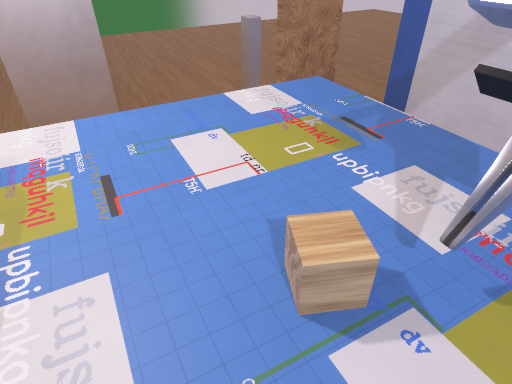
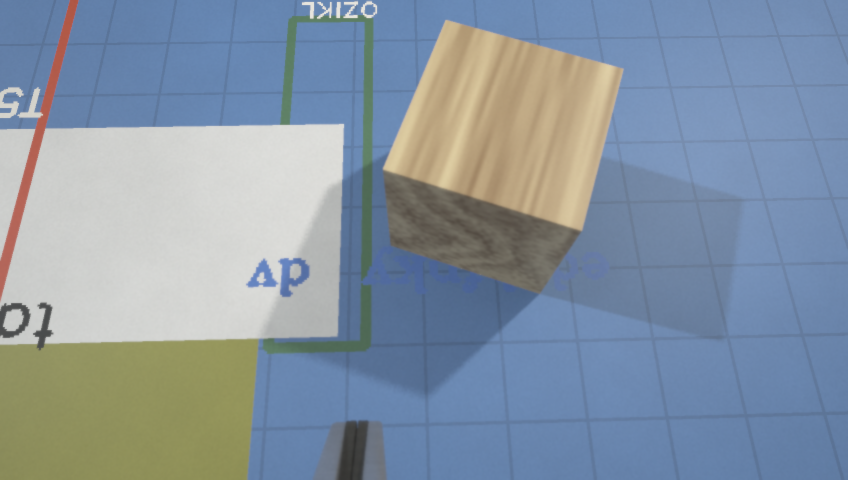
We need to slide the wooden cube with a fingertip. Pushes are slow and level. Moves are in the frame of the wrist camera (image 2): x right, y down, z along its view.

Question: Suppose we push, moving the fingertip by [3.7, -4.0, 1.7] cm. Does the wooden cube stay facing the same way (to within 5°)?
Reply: No.
